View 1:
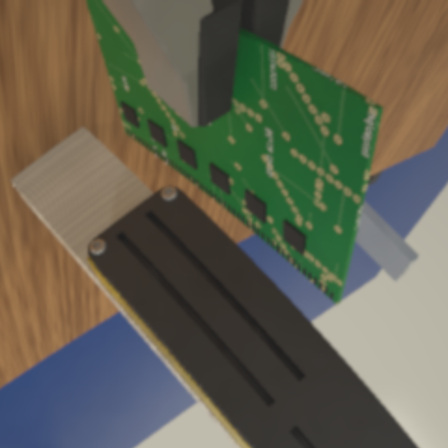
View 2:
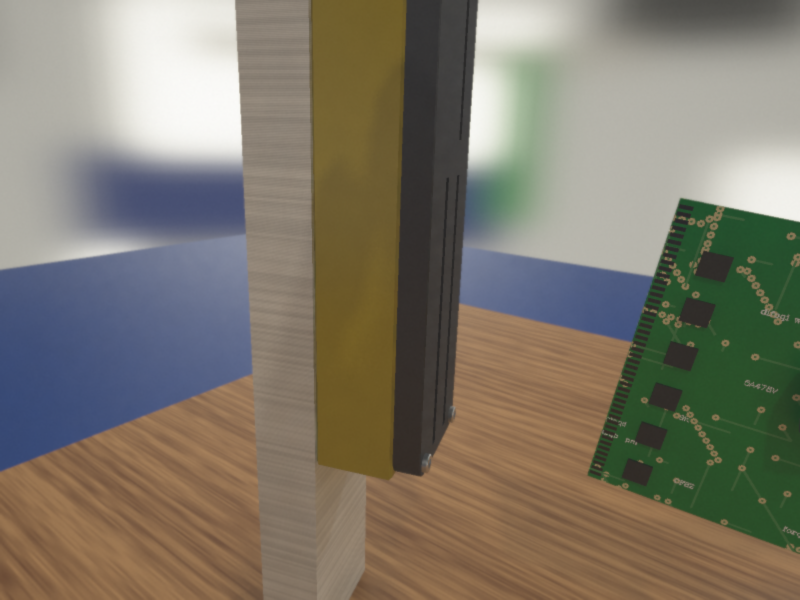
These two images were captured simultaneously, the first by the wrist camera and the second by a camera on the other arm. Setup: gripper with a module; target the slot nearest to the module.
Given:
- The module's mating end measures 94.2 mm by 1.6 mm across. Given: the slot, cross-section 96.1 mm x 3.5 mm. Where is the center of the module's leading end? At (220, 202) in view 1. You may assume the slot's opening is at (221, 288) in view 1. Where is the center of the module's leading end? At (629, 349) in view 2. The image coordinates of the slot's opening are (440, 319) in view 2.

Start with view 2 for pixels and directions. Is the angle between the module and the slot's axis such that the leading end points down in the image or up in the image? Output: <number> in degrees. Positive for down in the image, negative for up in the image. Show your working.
Leading end at (629, 349)
30 mm back along its center line: (736, 380)
If it were straight, that would be at (739, 364)
The difference has a component of 16.7 px down in the image
At about 3.45 px/mm, that's 16.7 / 3.45 = 4.8 mm
Its rear end leans asin(4.8 / 30) = 9° that way, so its leading end points up in the image
So: -9
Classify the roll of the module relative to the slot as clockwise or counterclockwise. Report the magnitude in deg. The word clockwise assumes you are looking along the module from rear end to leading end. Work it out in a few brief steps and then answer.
Across its leading end, its midline runs from (589, 468) to (677, 206)
Matched to the slot, that would run from (588, 470) to (677, 205)
So it's rolled about 1° counterclockwise
So: 1 deg counterclockwise
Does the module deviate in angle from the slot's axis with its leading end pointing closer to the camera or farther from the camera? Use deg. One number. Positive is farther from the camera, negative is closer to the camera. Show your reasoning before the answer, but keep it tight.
If it were straight, the module would be seen about 96° from end-on
It's seen about 94° from end-on
Its rear end leans 96 - 94 = 2° closer to the camera, so its leading end points farther from the camera
So: 2
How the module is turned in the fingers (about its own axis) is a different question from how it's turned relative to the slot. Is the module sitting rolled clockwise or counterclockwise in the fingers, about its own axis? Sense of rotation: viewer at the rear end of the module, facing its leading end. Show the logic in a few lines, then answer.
Across its leading end, its midline runs from (589, 468) to (677, 206)
Square in the fingers, that would run from (588, 470) to (677, 205)
So it's rolled about 2° counterclockwise
So: counterclockwise
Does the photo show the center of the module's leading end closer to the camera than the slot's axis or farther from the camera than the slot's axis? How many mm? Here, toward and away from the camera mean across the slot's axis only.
3.0 mm closer
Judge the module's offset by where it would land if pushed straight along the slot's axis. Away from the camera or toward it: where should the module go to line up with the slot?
Away from it
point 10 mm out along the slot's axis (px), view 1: (220, 278)
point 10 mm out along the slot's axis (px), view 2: (468, 323)
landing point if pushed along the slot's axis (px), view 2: (437, 323)
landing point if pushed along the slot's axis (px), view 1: (227, 283)
